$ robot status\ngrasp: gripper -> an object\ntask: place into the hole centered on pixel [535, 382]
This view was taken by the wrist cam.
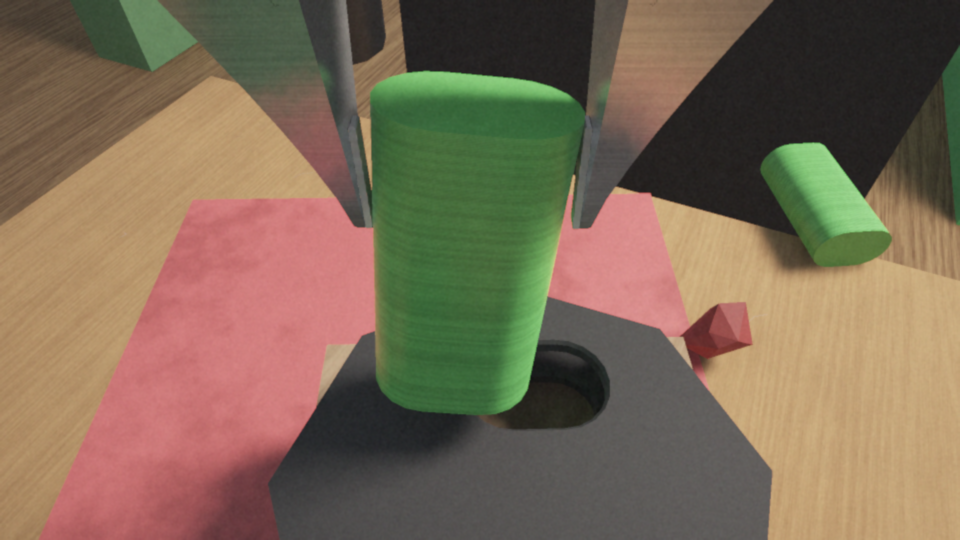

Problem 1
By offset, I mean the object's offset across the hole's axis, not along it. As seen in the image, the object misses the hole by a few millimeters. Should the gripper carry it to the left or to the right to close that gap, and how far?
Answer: To the right, 23 mm
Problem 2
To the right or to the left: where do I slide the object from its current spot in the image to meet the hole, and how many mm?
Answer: To the right, 23 mm
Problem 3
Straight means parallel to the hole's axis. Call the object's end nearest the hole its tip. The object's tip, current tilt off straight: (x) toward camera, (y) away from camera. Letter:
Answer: x
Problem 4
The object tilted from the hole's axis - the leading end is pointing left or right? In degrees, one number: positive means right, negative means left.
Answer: -5
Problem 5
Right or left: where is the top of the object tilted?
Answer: right
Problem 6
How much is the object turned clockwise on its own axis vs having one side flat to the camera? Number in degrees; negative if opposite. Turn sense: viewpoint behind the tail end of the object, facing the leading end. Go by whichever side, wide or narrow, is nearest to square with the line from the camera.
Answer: -2
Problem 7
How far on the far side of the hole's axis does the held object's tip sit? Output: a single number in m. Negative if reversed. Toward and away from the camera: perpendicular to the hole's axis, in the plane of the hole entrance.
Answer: -0.006
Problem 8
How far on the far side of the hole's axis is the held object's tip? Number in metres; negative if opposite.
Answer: -0.006
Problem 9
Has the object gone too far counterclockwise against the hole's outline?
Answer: No
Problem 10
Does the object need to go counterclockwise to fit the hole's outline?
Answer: Yes
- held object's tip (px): [452, 371]
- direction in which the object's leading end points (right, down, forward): [-0.09, 0.78, 0.62]
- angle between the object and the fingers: 8°
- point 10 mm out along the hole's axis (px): [537, 363]
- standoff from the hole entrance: 0.015 m
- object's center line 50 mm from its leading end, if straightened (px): [442, 237]
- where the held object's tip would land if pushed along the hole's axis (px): [455, 400]
